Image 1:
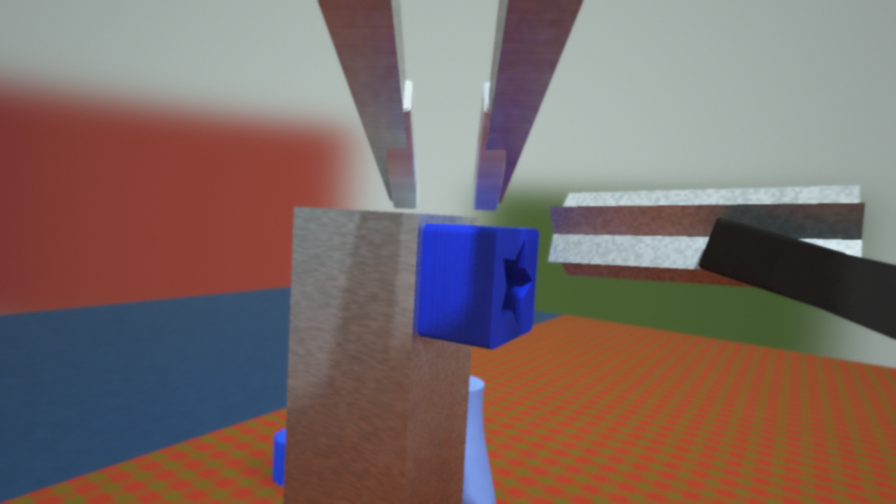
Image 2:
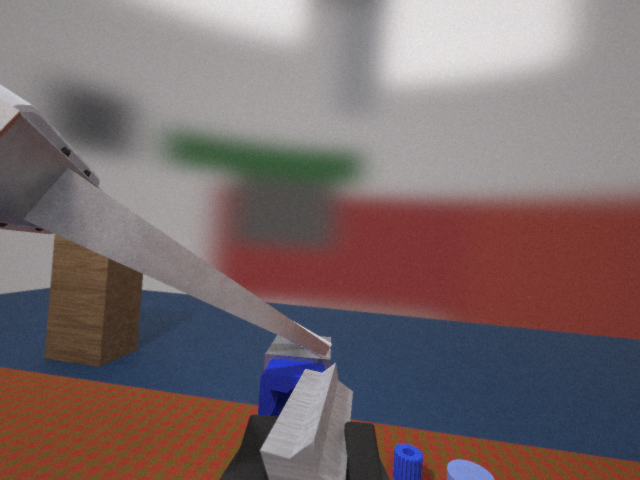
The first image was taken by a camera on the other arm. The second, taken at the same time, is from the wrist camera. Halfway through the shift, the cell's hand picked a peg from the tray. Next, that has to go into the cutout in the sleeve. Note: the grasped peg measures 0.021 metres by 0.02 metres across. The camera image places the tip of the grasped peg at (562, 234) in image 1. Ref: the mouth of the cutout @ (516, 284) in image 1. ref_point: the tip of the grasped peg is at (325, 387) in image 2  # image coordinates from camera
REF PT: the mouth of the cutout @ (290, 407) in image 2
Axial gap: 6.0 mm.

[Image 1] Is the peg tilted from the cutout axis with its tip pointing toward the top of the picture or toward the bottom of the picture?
Down

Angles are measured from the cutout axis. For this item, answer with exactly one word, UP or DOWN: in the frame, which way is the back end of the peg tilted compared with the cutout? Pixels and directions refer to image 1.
UP

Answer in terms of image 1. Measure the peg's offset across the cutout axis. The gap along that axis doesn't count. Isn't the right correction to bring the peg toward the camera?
Yes

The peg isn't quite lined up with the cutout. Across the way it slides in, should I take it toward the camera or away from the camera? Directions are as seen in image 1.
toward

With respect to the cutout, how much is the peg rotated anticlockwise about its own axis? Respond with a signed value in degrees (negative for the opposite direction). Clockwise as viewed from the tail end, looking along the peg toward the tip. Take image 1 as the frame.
0

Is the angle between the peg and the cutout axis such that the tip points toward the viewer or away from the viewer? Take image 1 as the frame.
Away

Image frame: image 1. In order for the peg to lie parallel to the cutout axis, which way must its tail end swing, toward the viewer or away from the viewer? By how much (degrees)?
6° away
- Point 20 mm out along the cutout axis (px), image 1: (603, 295)
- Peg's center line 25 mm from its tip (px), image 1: (669, 236)
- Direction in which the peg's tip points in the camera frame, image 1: [-0.83, -0.04, 0.56]
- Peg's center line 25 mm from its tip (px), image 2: (316, 417)
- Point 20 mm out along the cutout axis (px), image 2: (282, 434)
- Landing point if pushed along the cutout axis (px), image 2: (326, 381)
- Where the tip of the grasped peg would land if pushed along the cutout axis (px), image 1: (540, 232)

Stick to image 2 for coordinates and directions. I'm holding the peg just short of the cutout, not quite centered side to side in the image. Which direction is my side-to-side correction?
Leftward.
